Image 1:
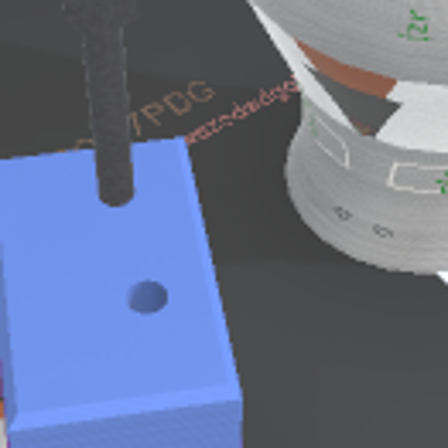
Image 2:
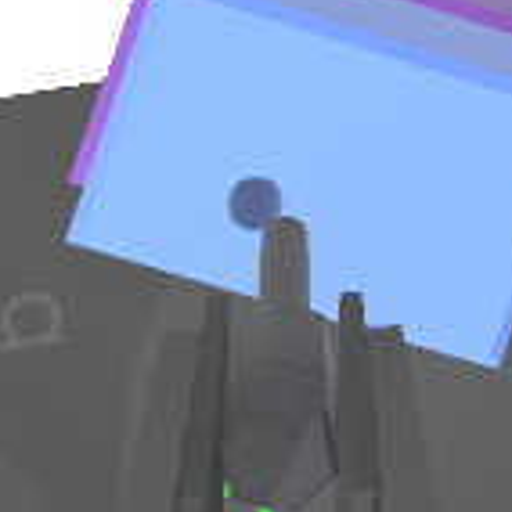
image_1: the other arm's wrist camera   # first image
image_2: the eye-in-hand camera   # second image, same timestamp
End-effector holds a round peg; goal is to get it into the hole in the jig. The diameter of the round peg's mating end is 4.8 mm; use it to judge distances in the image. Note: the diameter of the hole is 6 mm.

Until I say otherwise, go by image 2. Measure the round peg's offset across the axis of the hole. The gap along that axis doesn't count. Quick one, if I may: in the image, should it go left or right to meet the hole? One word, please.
left
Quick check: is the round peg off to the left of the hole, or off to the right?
It's off to the right.
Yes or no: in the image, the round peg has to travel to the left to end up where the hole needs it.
Yes
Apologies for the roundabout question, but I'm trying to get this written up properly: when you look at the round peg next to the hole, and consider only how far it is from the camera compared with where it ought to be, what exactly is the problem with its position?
It's too close to the camera
